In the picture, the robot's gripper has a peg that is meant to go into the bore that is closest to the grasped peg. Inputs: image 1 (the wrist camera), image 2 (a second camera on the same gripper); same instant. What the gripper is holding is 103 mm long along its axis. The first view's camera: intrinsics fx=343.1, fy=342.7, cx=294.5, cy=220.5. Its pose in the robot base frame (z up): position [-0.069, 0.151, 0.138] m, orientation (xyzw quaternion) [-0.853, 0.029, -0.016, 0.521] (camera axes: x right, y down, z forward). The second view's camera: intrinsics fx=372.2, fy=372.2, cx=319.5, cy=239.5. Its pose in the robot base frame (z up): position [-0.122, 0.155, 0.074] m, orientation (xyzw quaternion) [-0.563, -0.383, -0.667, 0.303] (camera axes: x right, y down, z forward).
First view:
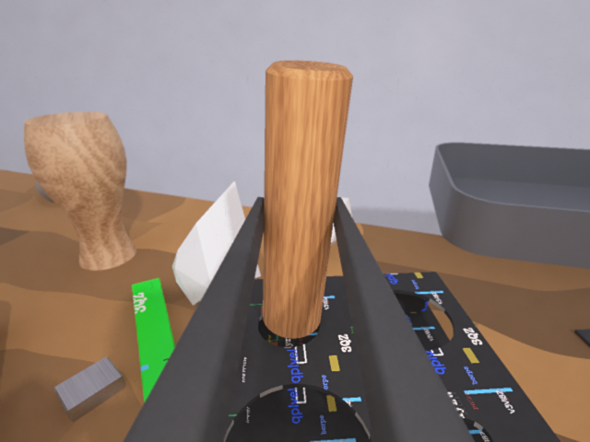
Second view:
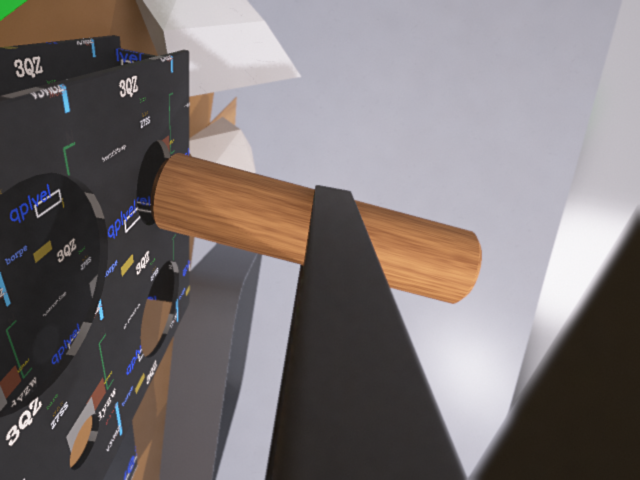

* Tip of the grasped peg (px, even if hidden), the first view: (291, 318)

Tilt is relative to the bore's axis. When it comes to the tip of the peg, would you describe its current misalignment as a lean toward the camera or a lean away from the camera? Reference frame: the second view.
Away

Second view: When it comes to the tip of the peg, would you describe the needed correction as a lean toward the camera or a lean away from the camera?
Toward

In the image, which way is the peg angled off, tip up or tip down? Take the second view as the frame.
Tip up

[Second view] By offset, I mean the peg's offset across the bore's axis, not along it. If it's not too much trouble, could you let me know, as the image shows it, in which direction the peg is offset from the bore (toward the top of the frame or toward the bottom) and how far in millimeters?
Toward the bottom of the frame, 1 mm
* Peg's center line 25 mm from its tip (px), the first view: (294, 274)
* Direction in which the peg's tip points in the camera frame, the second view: [-0.97, -0.25, -0.04]
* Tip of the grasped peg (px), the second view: (166, 189)
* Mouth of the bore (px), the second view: (155, 183)
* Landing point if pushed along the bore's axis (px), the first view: (291, 324)
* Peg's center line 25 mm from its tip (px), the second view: (240, 209)
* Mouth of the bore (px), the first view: (288, 323)
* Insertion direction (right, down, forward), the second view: [-0.98, -0.17, -0.07]
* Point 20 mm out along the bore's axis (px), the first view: (288, 287)
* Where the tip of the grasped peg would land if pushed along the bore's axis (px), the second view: (155, 187)

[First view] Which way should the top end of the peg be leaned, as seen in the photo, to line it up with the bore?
Left
